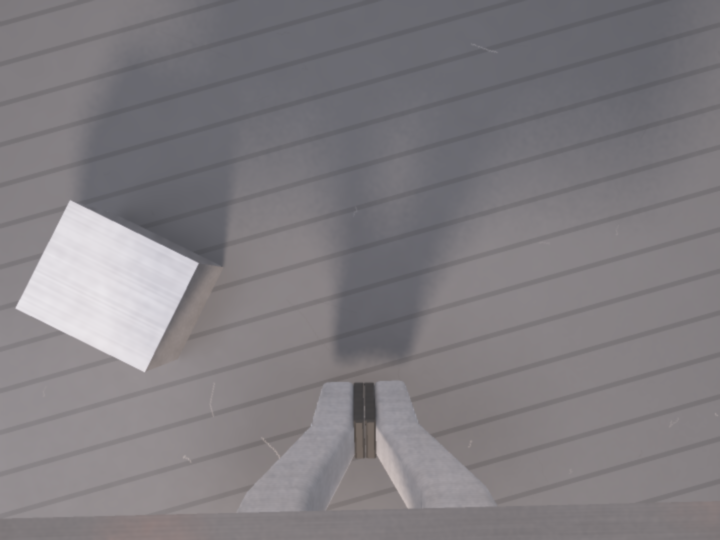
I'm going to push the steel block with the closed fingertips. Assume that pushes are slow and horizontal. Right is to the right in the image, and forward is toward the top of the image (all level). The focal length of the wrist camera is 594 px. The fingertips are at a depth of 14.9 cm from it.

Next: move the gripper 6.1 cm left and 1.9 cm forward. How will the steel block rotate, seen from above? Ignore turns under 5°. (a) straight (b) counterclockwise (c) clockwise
c

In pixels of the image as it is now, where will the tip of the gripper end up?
(122, 323)

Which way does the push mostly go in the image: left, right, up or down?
left

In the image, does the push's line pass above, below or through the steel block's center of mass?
Below it
